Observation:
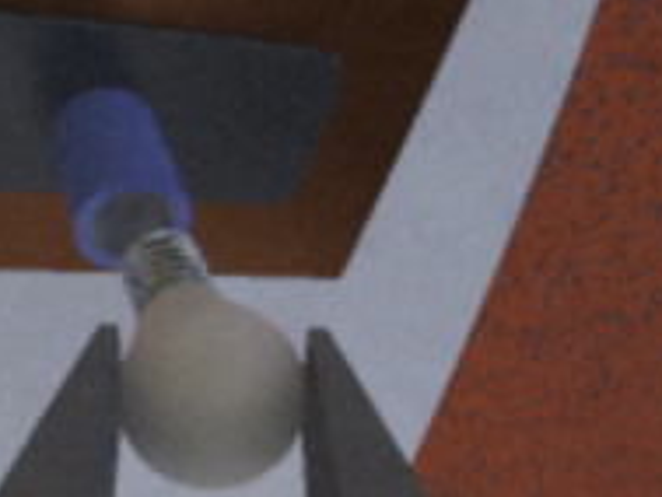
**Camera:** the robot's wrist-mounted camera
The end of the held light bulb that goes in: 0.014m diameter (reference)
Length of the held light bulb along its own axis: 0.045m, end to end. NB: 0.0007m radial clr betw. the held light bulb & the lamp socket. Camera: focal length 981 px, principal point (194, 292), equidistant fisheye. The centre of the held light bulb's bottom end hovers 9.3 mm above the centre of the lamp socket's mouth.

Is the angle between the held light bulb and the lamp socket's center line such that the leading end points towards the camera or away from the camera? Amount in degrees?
0.2 deg away

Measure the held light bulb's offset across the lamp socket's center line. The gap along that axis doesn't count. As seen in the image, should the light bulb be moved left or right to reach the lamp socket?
Left

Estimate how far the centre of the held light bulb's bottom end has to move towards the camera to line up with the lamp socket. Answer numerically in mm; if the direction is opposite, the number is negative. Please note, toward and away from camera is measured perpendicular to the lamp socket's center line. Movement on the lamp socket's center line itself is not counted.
+0.8

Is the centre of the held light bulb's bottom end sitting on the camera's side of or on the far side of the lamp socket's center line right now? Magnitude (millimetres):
0.8 mm to the far side

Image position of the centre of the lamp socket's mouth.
(133, 225)

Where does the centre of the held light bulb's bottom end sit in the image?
(158, 259)

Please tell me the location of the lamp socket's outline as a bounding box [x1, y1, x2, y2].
[90, 190, 175, 258]

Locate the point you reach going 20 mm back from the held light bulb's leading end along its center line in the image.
(191, 343)

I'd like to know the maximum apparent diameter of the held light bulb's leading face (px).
79

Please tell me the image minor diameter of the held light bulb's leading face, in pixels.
57

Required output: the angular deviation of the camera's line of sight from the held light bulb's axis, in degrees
44.2

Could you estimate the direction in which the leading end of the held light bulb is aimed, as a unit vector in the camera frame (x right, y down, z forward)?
[-0.28, -0.67, 0.68]

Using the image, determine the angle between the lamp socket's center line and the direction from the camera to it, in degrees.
42.0

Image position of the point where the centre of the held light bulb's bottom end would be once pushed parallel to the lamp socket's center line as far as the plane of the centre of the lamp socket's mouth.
(146, 224)

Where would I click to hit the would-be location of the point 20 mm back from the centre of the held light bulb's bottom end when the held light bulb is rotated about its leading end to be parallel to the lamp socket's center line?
(189, 344)

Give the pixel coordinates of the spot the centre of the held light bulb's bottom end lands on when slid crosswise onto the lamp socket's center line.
(145, 260)
